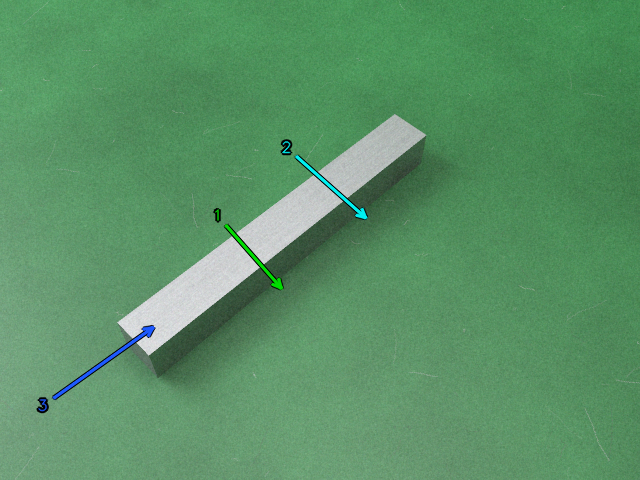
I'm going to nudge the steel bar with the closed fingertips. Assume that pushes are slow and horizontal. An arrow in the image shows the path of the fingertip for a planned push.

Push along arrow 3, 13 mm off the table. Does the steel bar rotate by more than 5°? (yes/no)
no

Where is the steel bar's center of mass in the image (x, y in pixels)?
(288, 233)
